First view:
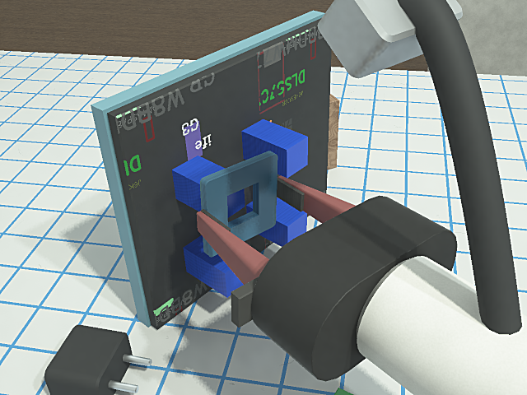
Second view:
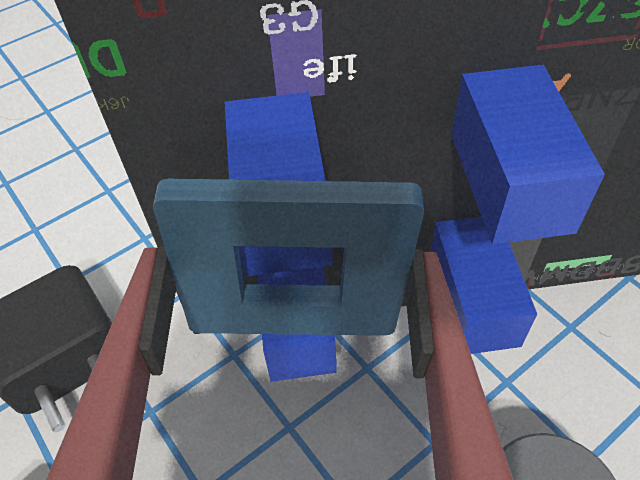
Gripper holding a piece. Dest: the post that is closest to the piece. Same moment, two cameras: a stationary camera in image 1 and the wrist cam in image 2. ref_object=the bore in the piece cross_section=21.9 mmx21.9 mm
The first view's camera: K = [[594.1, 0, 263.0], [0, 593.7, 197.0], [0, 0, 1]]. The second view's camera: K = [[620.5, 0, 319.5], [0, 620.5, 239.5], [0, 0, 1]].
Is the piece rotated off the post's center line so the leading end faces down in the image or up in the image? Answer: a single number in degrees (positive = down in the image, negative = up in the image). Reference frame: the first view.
-5.4

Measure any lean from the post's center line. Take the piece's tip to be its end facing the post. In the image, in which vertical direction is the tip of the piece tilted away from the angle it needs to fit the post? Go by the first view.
Up

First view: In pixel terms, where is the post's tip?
(231, 200)

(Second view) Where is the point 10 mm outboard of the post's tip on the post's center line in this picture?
(290, 283)

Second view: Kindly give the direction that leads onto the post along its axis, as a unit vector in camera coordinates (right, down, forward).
[-0.13, -0.79, 0.60]

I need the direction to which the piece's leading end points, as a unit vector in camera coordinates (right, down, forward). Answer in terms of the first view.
[-0.65, -0.42, 0.63]

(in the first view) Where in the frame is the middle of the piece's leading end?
(237, 201)

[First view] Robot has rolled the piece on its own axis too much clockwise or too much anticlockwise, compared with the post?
clockwise

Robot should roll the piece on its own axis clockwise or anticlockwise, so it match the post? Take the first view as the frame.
anticlockwise

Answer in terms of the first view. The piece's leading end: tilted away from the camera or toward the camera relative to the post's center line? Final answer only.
Away

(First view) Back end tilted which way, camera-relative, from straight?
Toward the camera.

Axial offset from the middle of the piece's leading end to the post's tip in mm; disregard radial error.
3 mm

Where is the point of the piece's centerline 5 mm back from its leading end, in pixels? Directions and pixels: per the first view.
(243, 205)

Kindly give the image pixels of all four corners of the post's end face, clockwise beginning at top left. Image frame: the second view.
(231, 221), (330, 208), (332, 265), (245, 276)

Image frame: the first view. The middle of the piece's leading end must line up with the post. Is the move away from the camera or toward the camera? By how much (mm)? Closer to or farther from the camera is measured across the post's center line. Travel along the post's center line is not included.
Toward, 1 mm

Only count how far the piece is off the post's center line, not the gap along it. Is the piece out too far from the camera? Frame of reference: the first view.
Yes

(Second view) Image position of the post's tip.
(285, 244)

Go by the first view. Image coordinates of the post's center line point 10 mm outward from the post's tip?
(244, 206)

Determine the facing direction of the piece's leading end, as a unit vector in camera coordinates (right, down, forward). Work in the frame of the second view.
[0.00, -0.80, 0.60]

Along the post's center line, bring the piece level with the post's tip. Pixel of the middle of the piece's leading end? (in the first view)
(232, 199)

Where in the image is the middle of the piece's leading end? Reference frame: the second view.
(291, 256)

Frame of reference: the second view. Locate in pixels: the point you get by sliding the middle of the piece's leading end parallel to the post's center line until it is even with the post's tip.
(290, 244)
